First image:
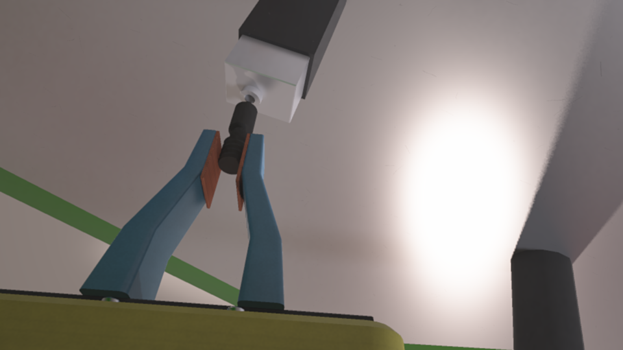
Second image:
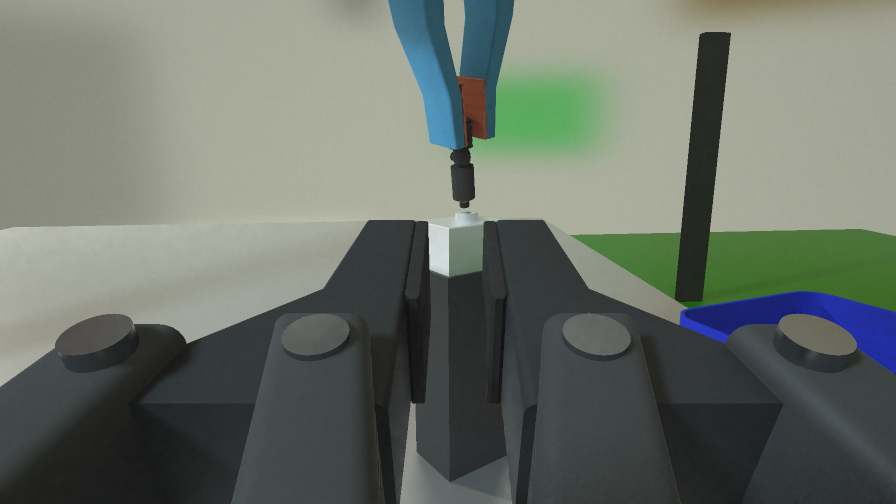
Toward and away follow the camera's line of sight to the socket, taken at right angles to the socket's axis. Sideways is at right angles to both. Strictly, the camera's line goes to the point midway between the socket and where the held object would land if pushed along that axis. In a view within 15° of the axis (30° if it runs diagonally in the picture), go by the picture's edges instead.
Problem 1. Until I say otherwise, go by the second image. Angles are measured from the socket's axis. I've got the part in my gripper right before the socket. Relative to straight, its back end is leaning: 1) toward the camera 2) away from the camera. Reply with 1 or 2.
1
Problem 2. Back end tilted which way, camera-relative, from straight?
Toward the camera.
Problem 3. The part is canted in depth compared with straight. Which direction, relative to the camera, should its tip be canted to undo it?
Toward the camera
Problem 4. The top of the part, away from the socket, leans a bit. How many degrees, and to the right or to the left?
3.2° to the left
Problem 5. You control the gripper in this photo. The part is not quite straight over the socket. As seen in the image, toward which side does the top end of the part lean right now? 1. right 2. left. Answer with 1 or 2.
2
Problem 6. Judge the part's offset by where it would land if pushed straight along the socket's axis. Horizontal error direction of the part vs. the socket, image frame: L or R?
L
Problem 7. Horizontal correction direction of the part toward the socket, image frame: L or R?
R
